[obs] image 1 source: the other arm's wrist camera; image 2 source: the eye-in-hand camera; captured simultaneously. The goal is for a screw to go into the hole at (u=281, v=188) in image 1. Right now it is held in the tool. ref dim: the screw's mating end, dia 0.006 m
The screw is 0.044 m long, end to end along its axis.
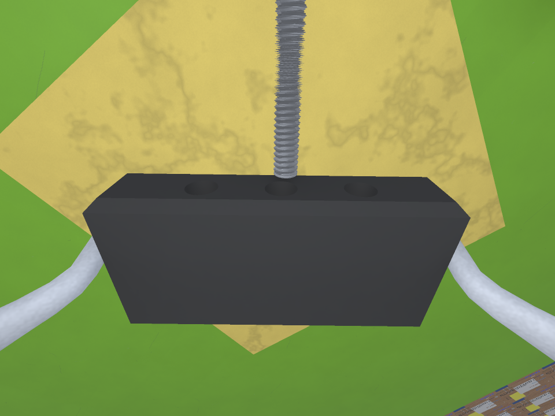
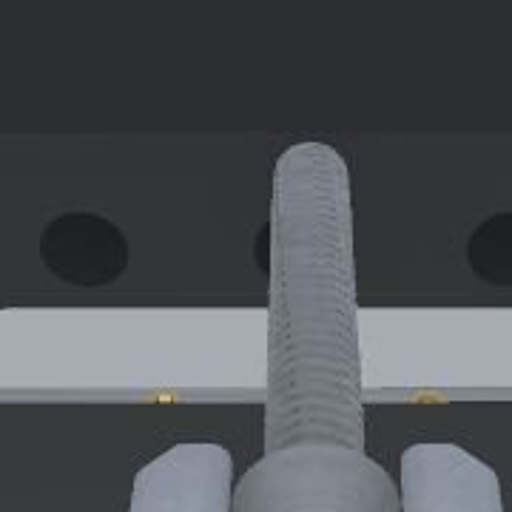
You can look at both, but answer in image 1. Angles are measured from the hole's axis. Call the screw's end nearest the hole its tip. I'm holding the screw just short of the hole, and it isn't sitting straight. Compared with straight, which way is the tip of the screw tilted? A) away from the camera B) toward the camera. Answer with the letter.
B

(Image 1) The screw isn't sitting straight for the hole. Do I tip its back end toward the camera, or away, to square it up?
Toward

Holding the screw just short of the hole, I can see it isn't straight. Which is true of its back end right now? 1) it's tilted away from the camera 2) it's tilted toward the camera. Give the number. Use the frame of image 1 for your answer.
1

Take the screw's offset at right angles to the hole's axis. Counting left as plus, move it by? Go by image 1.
0.9 mm

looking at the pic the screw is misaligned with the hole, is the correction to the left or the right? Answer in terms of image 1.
to the left

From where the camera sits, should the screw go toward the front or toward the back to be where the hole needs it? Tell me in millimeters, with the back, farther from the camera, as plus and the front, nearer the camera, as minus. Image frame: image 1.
-7.2 mm

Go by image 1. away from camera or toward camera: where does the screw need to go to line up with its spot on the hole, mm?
toward camera, 7.2 mm
